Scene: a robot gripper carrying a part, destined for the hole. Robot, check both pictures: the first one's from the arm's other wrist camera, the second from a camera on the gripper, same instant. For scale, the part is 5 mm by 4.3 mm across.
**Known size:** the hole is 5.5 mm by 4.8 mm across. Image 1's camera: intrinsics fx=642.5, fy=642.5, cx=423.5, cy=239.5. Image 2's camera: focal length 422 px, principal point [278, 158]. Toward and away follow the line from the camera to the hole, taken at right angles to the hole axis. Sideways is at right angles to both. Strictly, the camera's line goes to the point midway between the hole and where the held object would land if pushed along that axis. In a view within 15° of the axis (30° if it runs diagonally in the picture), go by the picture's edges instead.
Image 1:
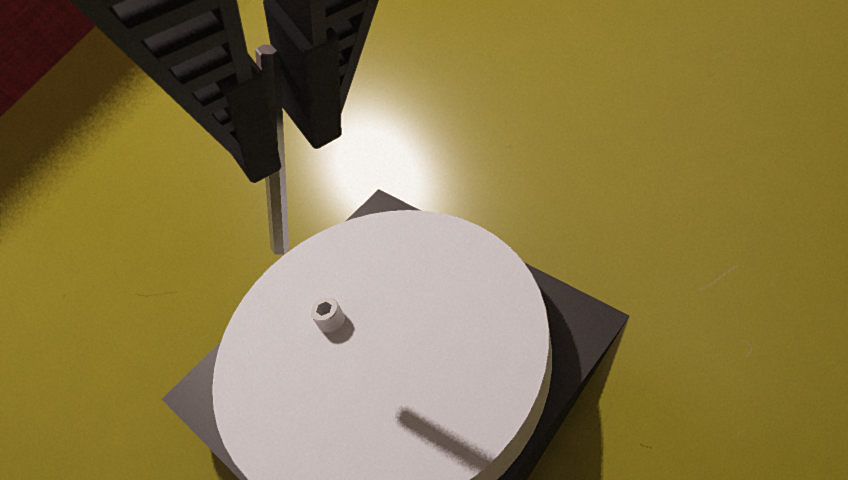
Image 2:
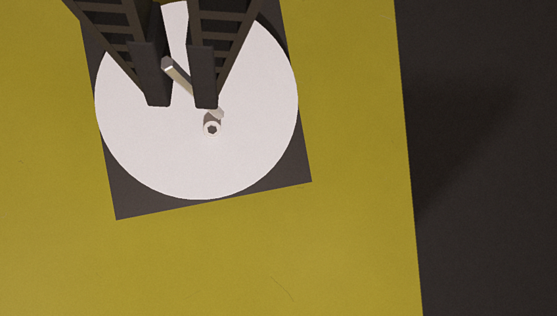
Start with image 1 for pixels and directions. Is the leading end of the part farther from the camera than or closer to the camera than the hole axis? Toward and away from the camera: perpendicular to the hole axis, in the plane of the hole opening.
Closer
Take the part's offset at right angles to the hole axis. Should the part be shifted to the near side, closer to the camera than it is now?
No
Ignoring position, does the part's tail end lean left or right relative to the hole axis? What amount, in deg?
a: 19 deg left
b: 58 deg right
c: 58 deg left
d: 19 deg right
d
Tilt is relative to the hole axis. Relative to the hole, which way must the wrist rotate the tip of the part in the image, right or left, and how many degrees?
Right, 19 degrees
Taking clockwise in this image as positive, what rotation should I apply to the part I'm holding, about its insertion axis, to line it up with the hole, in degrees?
-14°
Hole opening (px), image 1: [323, 308]
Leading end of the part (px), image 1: [279, 249]
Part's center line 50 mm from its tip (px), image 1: [270, 90]
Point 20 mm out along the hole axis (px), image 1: [301, 271]
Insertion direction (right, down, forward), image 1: [0.21, 0.62, 0.75]
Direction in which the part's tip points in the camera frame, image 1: [-0.12, 0.70, 0.70]
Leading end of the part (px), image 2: [219, 114]
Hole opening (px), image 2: [212, 129]
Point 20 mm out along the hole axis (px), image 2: [213, 125]
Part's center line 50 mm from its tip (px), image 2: [177, 74]
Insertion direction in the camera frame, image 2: [-0.18, 0.03, 0.98]
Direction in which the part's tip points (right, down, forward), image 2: [0.13, 0.16, 0.98]
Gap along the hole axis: 35.7 mm
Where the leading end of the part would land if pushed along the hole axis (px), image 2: [216, 123]
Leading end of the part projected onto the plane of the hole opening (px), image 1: [323, 318]
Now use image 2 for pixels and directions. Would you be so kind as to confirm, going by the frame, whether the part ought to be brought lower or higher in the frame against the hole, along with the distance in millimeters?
Lower, 3.1 mm
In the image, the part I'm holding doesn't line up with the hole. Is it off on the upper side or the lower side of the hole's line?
upper
